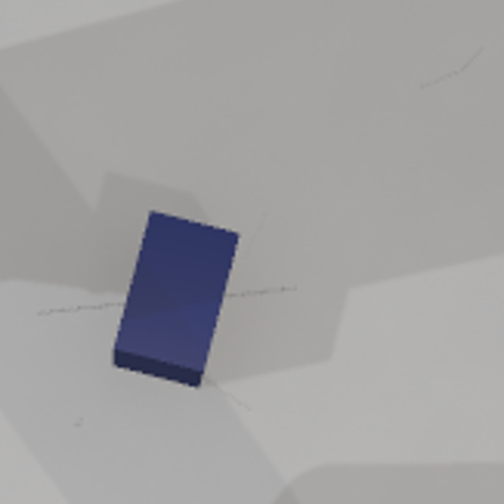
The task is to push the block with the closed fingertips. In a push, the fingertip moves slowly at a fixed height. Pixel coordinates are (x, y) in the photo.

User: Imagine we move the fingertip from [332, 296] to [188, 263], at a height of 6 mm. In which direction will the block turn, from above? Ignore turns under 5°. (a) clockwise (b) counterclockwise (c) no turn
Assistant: b
